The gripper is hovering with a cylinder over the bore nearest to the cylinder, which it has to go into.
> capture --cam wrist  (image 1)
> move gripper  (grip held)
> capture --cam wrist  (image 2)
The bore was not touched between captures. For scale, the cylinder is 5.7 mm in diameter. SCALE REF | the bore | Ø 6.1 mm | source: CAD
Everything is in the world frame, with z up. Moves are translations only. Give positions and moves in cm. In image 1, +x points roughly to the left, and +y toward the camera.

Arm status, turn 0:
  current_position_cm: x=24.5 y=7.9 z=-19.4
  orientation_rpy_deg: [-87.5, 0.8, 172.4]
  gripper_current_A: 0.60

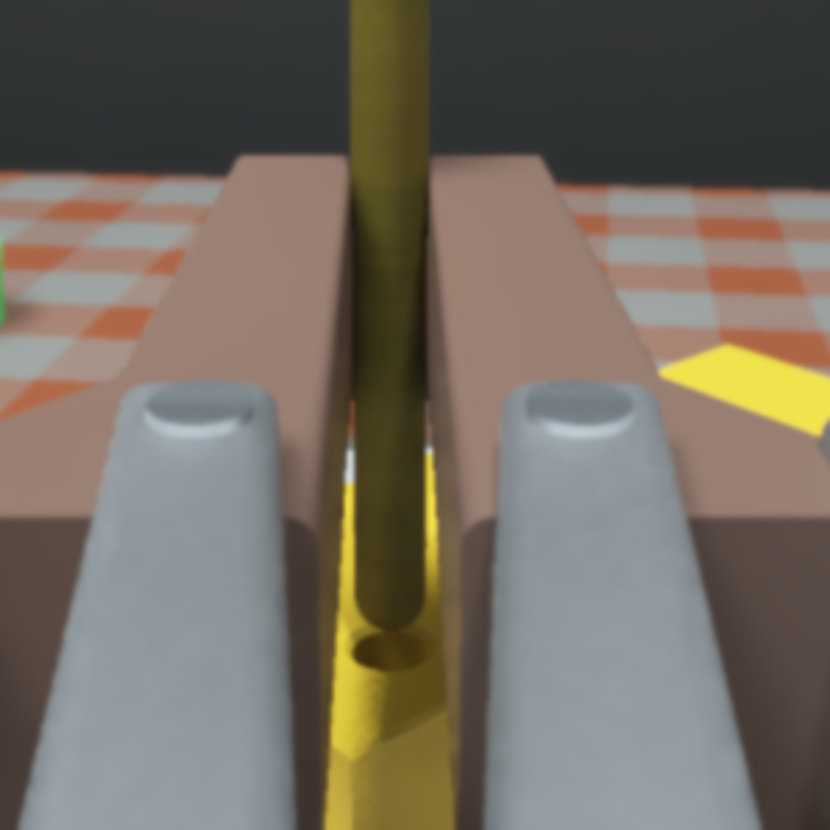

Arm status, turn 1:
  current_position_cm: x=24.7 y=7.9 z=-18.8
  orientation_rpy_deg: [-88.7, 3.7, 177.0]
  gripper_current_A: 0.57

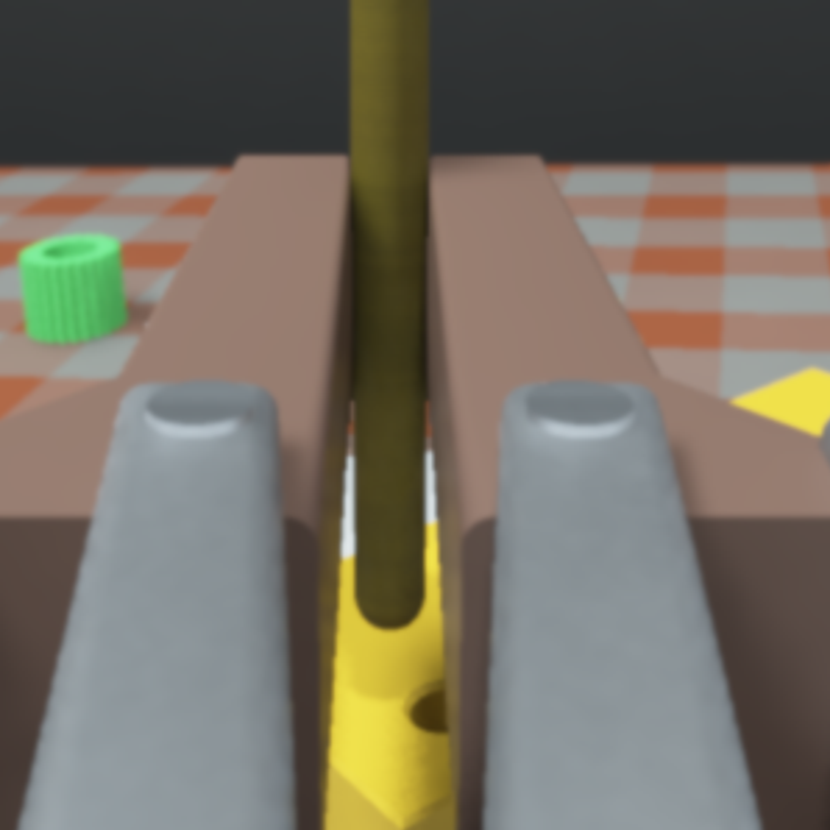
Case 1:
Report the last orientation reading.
[-88.7, 3.7, 177.0]
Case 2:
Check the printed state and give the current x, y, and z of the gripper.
x=24.7 y=7.9 z=-18.8
